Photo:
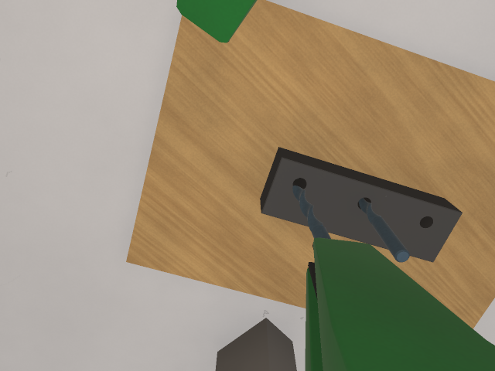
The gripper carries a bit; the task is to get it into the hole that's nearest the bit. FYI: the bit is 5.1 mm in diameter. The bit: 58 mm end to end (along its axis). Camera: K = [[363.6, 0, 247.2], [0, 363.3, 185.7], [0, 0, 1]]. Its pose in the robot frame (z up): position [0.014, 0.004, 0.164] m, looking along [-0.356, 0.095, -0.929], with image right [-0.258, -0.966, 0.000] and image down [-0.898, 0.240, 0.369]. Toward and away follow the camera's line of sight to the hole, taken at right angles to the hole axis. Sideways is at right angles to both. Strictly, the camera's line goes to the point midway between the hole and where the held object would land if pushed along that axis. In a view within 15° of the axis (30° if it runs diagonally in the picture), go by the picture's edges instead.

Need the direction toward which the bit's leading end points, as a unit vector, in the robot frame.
[0.11, 0.08, -0.99]

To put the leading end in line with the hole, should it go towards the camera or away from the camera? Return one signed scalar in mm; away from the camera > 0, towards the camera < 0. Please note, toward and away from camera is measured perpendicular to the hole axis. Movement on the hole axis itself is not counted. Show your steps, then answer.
Leading end at x=297, y=188, hole at x=299, y=184
Gap along the axis ≈ 6.2 mm
Pushed straight in, it lands at x=295, y=183
Its miss has a component of 2.2 px towards the camera
Scale that way ≈ 2.1 px/mm
Offset = 2.2 / 2.1 = 1.0 mm
Answer: 1.0

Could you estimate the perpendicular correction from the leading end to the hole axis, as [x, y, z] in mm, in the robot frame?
[-0.9, -1.5, 0.0]

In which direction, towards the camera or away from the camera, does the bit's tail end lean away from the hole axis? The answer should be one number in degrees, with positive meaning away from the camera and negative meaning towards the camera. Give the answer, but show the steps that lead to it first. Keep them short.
Leading end at x=297, y=188
30 mm back along its center line: x=317, y=227
If it were straight, that would be at x=308, y=221
The difference has a component of 9.2 px away from the camera
At about 2.53 px/mm, that's 9.2 / 2.53 = 3.6 mm
Its tail end leans asin(3.6 / 30) = 7° that way, so its leading end points towards the camera
Answer: 7

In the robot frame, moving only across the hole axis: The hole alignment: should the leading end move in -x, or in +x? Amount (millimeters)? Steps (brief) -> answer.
Move right ≈ 1.4 mm, along [0.10, -0.99, 0.00]
Move away from the camera ≈ 1.1 mm, along [-0.99, -0.10, 0.00]
x: 1.4 × 0.1 + 1.1 × -0.99 = -0.9 mm
Answer: -x, 0.9 mm

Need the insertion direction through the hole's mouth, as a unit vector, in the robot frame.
[0.00, 0.00, -1.00]
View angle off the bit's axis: 30°
